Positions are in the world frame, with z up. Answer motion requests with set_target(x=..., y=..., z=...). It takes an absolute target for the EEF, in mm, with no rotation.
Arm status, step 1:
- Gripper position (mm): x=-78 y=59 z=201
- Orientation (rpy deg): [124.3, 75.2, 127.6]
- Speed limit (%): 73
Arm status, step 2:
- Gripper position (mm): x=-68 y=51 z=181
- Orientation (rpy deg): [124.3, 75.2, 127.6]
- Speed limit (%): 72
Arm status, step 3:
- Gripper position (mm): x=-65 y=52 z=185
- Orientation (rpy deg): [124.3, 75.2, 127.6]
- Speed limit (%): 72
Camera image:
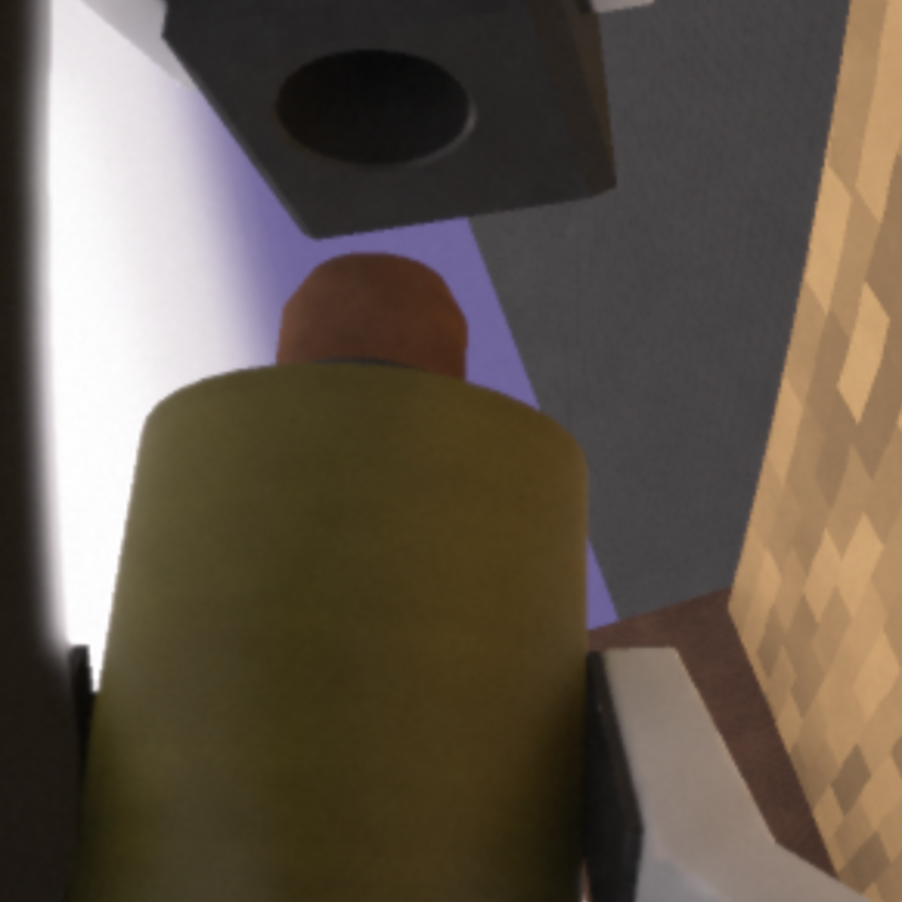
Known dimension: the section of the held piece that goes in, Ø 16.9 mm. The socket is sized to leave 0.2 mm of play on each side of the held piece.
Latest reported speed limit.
72%
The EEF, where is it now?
x=-65 y=52 z=185
